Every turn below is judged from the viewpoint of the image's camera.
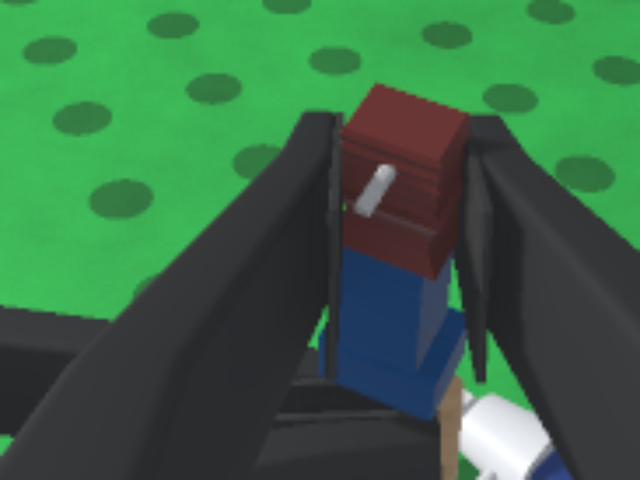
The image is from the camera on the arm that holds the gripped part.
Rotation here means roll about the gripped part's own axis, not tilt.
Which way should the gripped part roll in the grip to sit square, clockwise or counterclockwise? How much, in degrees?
25° counterclockwise
